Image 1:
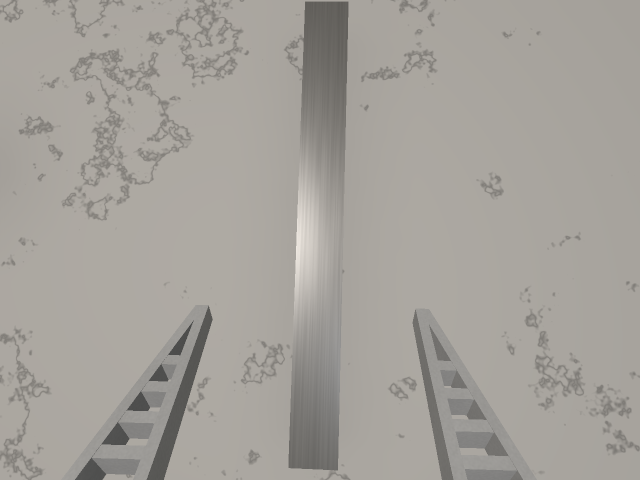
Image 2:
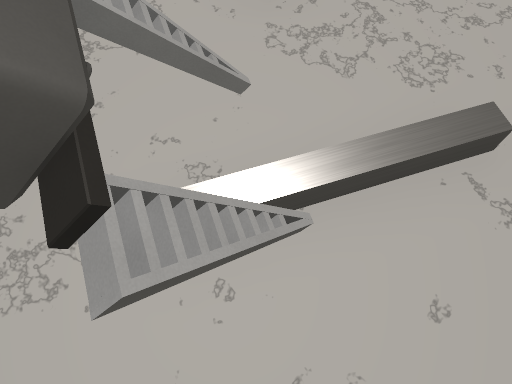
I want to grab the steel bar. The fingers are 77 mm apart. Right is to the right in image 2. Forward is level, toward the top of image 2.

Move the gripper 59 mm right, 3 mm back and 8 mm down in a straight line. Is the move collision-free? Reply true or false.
true
